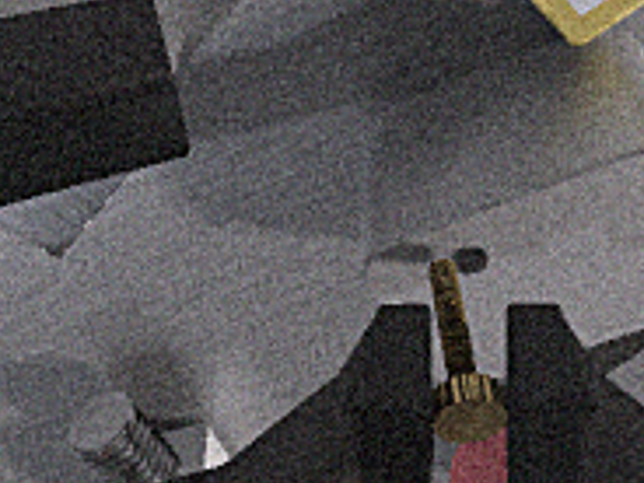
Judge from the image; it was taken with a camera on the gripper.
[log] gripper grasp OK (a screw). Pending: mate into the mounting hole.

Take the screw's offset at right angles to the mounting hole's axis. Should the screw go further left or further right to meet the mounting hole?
right
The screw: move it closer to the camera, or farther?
Farther
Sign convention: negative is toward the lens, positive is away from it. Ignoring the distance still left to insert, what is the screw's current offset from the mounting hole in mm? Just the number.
-1.3
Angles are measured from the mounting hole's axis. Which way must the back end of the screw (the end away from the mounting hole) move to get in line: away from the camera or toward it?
Toward it
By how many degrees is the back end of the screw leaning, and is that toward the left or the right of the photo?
4°, toward the right.
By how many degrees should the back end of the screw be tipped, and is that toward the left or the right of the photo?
4°, toward the left.
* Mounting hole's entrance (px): x=469, y=260
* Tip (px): x=441, y=267
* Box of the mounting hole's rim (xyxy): [450, 246, 488, 274]
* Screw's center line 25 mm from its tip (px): x=469, y=413
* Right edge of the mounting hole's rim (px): x=488, y=258
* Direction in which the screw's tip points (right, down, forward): [-0.14, -0.75, 0.65]
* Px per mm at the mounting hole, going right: 7.1
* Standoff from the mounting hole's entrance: 0.23 cm
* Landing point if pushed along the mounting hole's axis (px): x=440, y=256
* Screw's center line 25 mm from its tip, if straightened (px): x=453, y=406
